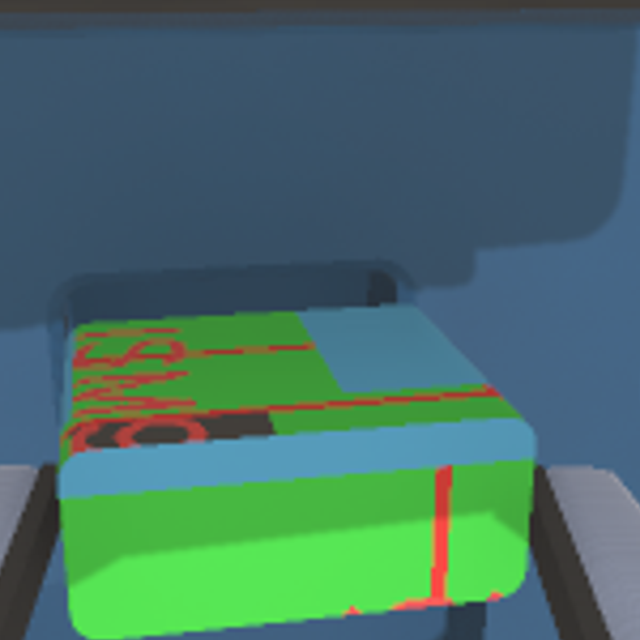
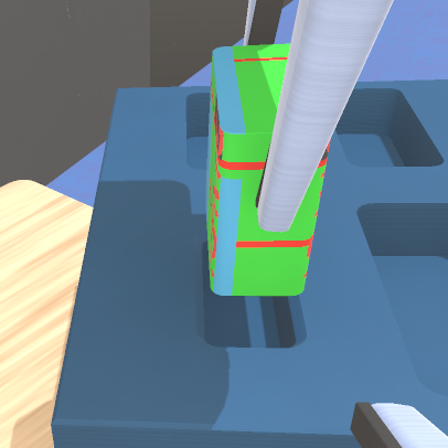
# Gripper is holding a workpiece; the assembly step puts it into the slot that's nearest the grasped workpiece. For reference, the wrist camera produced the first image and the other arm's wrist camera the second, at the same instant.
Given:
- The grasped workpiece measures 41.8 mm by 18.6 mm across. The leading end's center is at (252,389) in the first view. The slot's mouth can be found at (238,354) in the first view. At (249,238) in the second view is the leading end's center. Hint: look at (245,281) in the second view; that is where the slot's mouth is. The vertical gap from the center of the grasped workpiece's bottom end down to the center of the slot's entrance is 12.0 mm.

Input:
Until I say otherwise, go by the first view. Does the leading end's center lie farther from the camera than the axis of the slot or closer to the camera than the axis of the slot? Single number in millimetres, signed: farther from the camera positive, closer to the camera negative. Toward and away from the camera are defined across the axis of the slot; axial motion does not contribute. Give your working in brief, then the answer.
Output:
The first view: leading end at (252,389), slot at (238,354)
The second view: leading end at (249,238), slot at (245,281)
Let g be the gap along the axis, d the offset away from the first view's camera, and s the offset to the right in the first view
s ≈ 0.0 mm
In the first view it looks 4.3 mm out along the axis: 0.37 g + 0.93 d = 4.3
In the second view it looks 9.7 mm out along the axis: 0.81 g + 0.27 d + 0.52 s = 9.7
Solving: g = 12.0 mm, d = -0.2 mm
Answer: -0.2
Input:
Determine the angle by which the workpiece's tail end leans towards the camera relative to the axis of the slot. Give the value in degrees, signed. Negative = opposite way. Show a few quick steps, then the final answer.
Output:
If it were straight, the workpiece would be seen about 23° from end-on
It's seen about 23° from end-on
Its tail end leans 23 - 23 = 0°
Answer: 0
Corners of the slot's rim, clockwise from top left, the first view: (61,291), (402,273), (397,412), (73,437)
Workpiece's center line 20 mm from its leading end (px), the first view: (279,461)
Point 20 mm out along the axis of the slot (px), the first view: (263,416)
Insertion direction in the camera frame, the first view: [-0.19, -0.36, 0.91]
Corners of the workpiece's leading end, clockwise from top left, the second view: (204,191), (282,190), (305,296), (210,296)
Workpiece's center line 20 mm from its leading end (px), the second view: (258,154)
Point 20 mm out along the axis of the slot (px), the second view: (253,206)
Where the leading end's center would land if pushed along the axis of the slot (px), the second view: (245,281)
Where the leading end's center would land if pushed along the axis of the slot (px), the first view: (238,354)
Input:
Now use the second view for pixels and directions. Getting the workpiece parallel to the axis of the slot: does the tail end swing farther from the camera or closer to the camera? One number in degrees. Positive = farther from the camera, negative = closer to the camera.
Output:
1
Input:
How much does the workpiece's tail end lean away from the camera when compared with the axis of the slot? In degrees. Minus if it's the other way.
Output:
-1
